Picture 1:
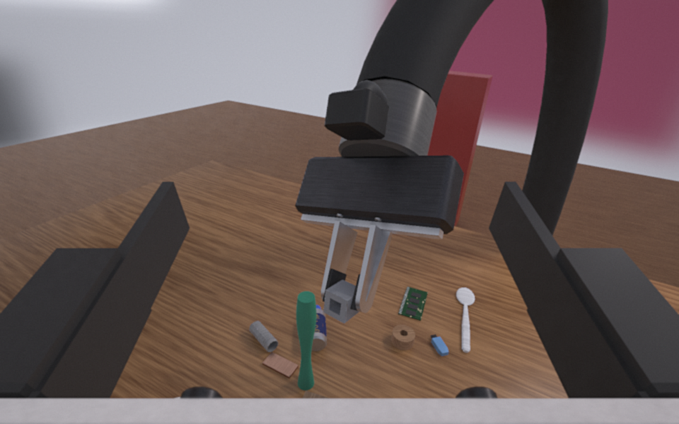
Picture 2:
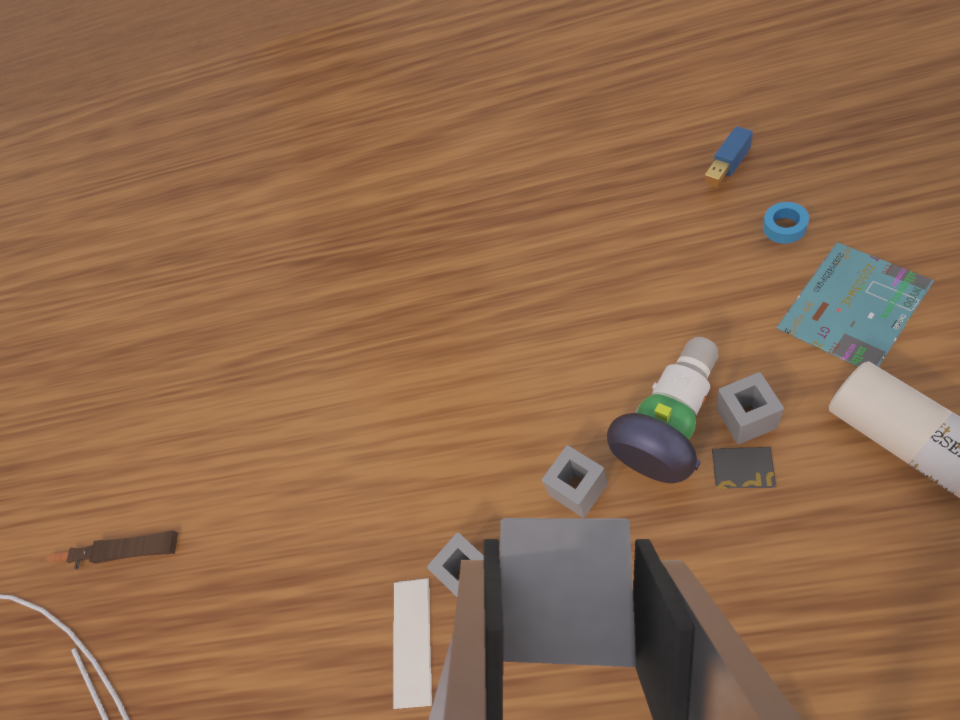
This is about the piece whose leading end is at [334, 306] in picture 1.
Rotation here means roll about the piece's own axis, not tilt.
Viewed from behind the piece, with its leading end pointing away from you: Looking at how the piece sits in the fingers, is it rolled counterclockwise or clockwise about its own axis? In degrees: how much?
11.6° counterclockwise
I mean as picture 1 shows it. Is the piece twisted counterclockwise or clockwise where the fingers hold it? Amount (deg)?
11.6° clockwise
